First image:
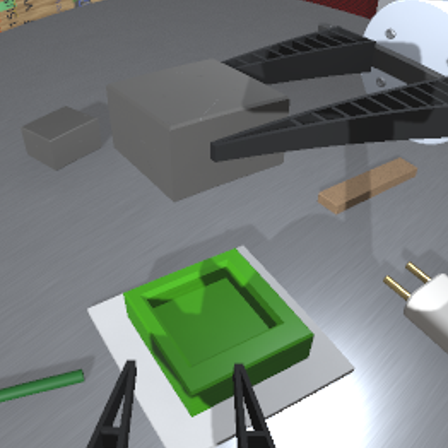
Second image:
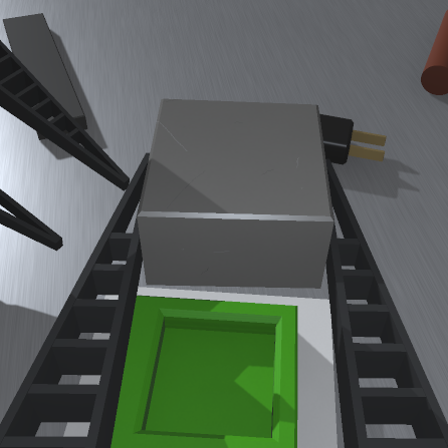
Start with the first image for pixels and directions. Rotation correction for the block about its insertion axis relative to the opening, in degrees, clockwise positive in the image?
+3

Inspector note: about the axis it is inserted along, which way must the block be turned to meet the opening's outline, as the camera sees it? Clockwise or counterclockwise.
clockwise

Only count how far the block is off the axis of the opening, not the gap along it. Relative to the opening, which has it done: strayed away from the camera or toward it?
away

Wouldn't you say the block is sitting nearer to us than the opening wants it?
No

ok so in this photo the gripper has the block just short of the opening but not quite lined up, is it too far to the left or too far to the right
too far to the left

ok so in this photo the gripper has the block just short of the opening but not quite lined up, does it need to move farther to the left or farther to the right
farther to the right

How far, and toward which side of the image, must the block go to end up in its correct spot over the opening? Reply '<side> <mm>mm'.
right 4.7mm
